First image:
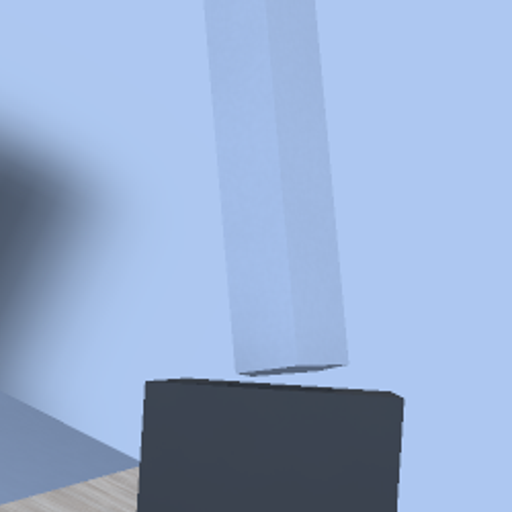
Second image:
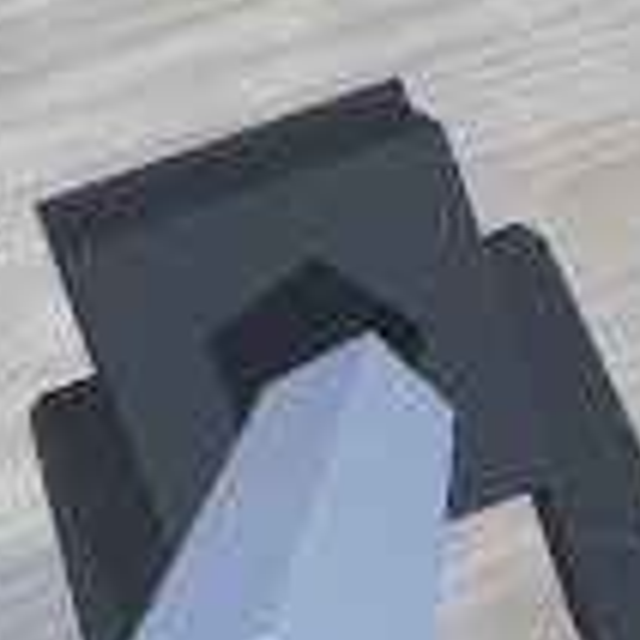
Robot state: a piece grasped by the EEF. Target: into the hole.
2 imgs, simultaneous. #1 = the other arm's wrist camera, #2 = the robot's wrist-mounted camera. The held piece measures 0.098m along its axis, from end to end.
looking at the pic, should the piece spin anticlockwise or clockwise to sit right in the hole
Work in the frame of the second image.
anticlockwise

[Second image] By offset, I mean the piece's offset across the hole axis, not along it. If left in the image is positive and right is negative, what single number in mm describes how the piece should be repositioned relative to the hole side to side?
+2.8 mm

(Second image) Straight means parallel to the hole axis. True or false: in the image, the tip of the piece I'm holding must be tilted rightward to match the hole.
False

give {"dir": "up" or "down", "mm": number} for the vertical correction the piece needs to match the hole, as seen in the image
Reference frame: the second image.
{"dir": "up", "mm": 4.3}

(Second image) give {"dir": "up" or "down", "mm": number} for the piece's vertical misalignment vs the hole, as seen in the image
{"dir": "down", "mm": 4.3}
